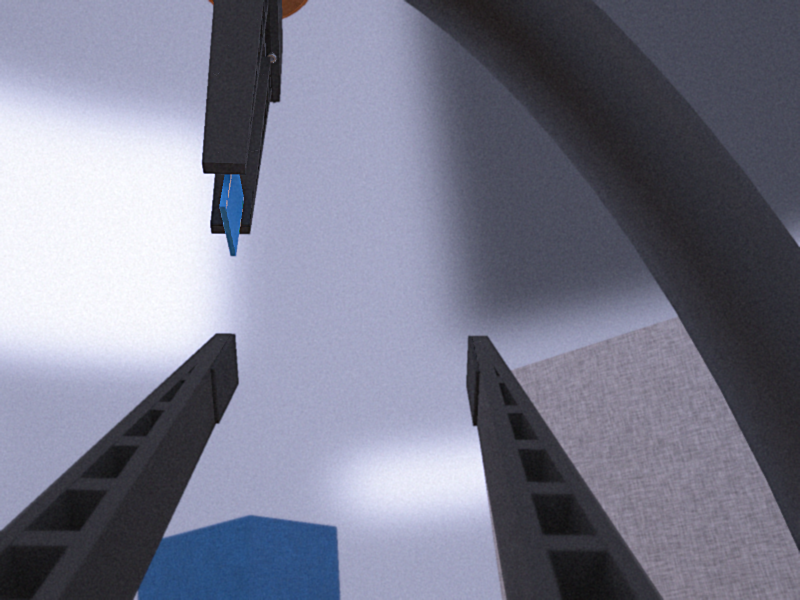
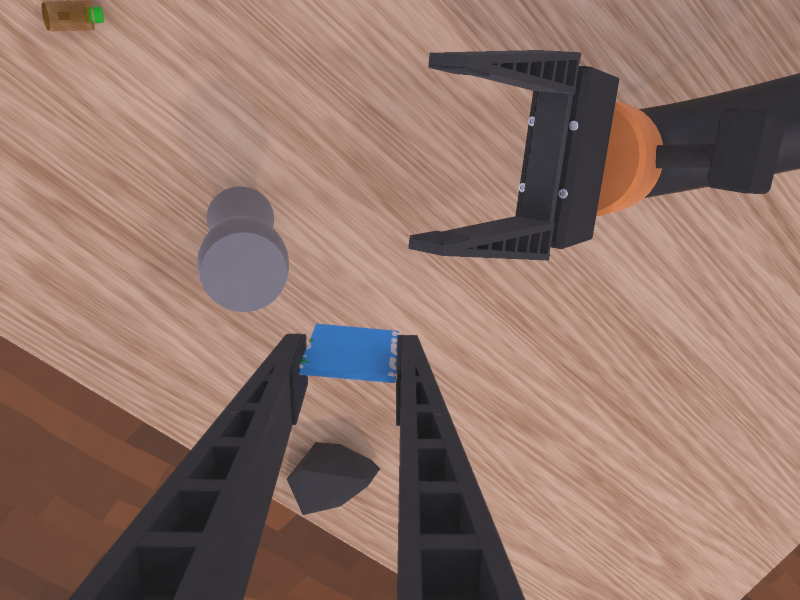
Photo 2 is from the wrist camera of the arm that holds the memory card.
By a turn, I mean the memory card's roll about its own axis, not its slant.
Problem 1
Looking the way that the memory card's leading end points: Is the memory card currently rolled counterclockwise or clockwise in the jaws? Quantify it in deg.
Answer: clockwise, 5°

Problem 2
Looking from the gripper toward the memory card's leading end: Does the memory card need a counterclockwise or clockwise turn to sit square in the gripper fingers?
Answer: counterclockwise

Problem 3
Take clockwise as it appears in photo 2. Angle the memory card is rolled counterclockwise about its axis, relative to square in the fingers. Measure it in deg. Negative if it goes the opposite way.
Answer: -5
